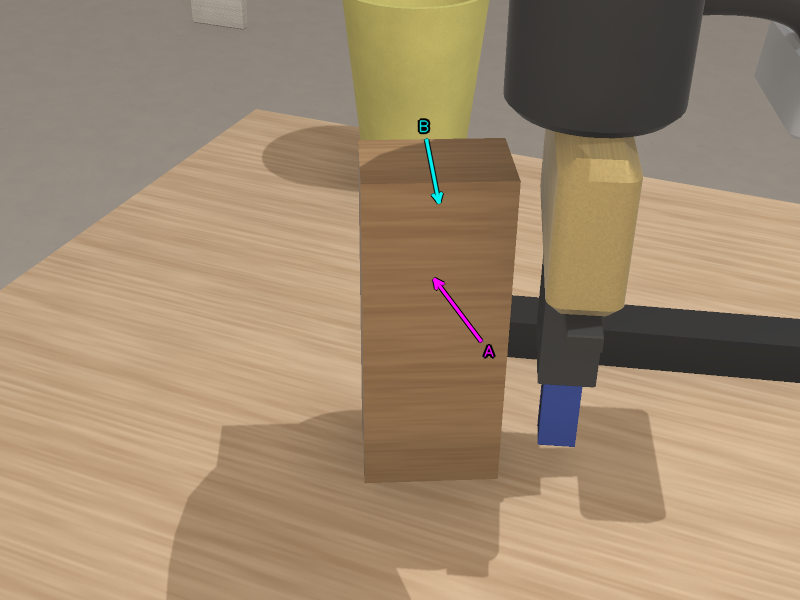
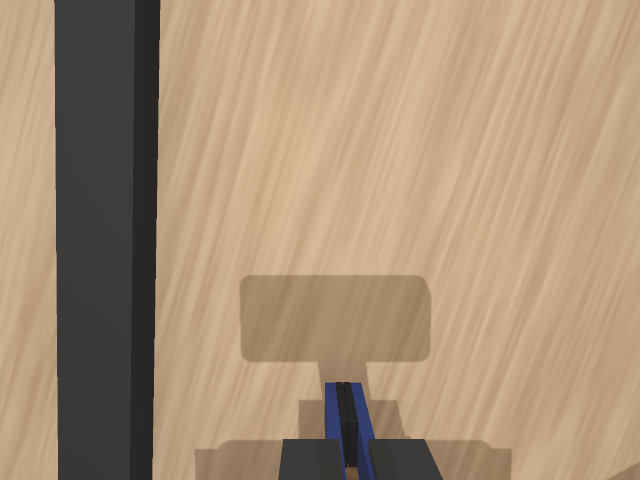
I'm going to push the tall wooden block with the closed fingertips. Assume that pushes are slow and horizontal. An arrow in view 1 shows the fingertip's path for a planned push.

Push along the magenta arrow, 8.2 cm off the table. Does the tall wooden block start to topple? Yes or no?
Yes
